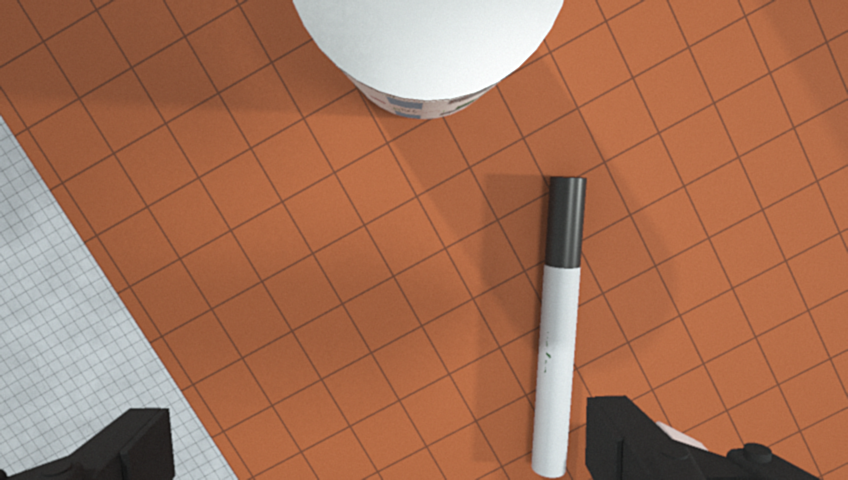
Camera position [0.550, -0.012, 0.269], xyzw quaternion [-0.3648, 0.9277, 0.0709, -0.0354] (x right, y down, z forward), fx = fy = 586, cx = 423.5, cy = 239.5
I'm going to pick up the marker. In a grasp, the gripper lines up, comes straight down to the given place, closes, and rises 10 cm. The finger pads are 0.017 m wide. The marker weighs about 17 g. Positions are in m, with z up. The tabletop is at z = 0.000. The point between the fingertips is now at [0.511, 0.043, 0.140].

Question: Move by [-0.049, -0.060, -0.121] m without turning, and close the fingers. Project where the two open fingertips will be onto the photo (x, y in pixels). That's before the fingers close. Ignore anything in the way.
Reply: [461, 281] and [681, 276]

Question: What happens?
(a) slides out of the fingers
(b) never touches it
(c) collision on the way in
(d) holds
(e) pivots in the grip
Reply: b

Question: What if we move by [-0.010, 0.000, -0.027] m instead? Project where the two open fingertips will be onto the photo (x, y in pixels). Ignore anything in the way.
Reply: [239, 415] and [581, 406]

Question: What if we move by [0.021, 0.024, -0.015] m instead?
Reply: [72, 425] and [446, 415]

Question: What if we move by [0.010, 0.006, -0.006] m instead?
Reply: [134, 419] and [532, 408]

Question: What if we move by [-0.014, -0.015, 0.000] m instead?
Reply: [259, 436] and [670, 425]

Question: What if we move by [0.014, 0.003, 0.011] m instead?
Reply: [93, 434] and [544, 422]
